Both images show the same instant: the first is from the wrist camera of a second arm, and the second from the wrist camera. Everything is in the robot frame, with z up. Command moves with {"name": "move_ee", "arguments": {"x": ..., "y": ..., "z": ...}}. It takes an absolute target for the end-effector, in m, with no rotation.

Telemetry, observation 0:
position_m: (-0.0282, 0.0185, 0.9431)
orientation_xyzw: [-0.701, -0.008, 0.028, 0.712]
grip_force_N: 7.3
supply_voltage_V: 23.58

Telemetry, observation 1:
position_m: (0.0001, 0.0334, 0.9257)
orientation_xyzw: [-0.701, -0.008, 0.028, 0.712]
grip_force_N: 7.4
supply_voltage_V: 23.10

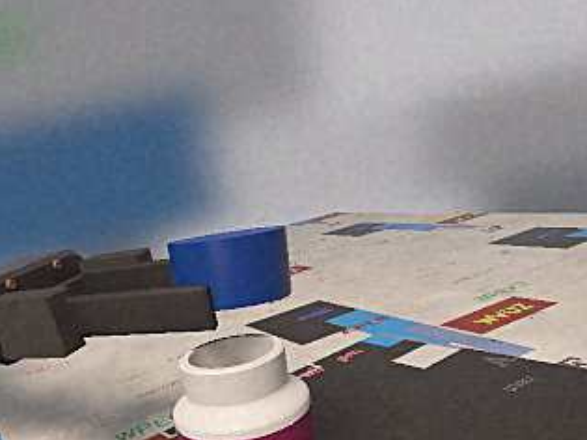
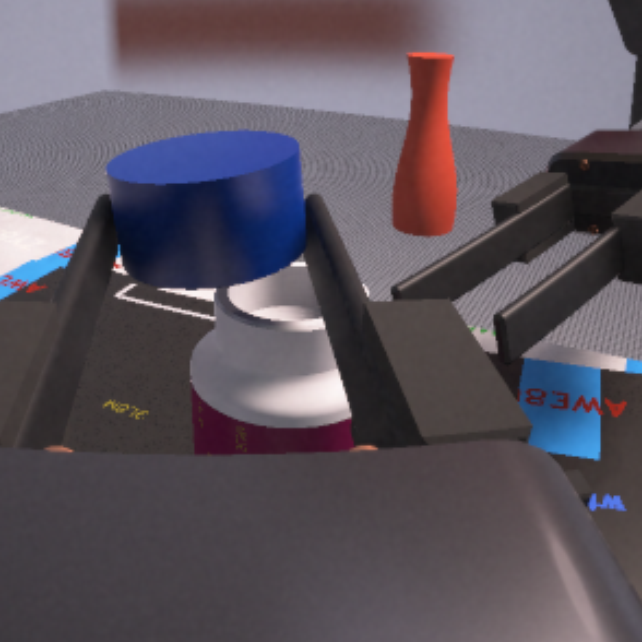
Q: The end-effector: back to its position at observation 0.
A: {"name": "move_ee", "arguments": {"x": -0.0282, "y": 0.0185, "z": 0.9431}}

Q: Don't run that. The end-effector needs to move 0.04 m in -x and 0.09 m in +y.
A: {"name": "move_ee", "arguments": {"x": -0.0399, "y": 0.1234, "z": 0.9257}}

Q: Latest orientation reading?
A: [-0.701, -0.008, 0.028, 0.712]
